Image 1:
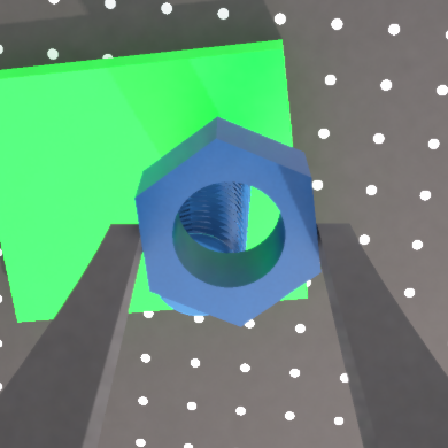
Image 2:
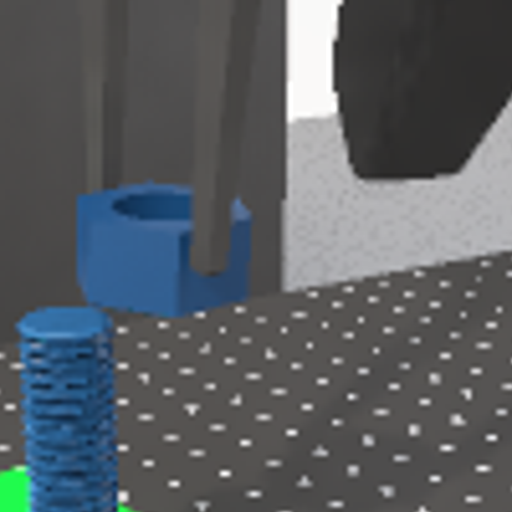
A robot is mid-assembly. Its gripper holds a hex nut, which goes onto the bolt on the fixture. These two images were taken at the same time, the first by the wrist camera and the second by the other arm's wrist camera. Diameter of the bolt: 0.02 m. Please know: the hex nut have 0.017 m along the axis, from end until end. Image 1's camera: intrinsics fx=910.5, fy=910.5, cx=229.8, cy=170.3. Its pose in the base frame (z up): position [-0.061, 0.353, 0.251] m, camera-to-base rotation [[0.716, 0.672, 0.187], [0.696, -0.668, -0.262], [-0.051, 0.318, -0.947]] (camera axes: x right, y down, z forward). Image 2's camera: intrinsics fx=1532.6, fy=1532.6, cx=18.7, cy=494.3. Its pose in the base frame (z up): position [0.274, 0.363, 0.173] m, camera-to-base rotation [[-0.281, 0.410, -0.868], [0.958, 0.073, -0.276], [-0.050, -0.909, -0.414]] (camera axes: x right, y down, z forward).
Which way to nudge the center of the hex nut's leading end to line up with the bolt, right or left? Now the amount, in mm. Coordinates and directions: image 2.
left, 19.3 mm
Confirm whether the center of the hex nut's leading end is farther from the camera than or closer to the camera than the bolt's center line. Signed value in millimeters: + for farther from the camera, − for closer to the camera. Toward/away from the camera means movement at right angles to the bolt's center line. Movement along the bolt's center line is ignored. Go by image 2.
3.1
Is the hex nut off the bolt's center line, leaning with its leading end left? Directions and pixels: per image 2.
yes
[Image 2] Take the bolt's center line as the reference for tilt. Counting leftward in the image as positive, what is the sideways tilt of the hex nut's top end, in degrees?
-2.9°
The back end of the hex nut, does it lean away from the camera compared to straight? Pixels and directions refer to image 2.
No
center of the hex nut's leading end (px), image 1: (229, 205)
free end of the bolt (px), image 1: (196, 276)
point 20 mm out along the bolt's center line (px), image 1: (187, 321)
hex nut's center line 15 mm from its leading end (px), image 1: (228, 231)
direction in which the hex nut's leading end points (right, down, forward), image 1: [0.00, -0.29, 0.96]
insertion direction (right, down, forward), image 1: [0.05, -0.32, 0.95]
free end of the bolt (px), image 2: (65, 319)
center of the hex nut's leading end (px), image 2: (159, 288)
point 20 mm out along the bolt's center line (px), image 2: (61, 223)
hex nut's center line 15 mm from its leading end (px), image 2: (162, 216)
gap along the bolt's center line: 5.0 mm
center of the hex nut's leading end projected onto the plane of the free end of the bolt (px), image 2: (160, 311)
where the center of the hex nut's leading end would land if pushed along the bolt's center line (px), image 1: (230, 196)
